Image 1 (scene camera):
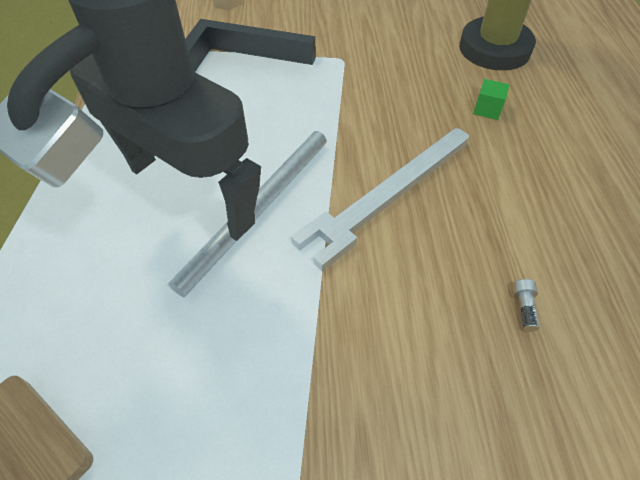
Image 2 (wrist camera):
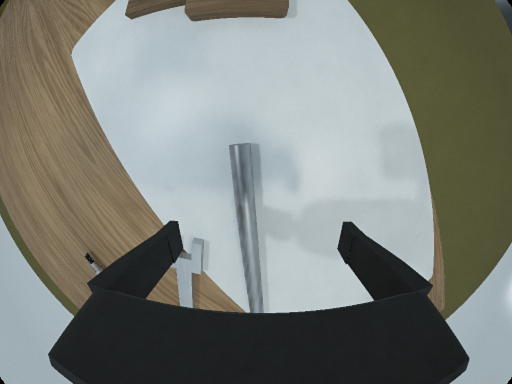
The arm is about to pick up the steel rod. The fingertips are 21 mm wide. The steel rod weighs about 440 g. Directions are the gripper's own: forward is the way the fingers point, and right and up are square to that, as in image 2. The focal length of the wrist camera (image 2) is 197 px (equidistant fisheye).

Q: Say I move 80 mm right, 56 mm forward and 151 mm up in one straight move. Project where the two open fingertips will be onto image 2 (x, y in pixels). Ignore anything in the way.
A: (292, 32) and (397, 54)

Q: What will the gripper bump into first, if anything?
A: Nothing

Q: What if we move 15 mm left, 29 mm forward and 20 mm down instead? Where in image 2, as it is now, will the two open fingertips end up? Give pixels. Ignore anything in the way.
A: (181, 236) and (306, 238)

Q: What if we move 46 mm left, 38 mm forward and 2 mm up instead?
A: (150, 207) and (268, 210)

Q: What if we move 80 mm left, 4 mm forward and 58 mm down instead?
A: (122, 277) and (226, 293)

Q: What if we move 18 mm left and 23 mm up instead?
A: (151, 201) and (319, 203)

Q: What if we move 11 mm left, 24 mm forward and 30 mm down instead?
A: (185, 249) and (311, 251)

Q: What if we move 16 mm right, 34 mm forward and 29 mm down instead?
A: (217, 243) and (337, 242)

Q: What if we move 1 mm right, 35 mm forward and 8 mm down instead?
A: (198, 222) and (324, 222)

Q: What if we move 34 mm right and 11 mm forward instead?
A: (233, 229) and (374, 225)
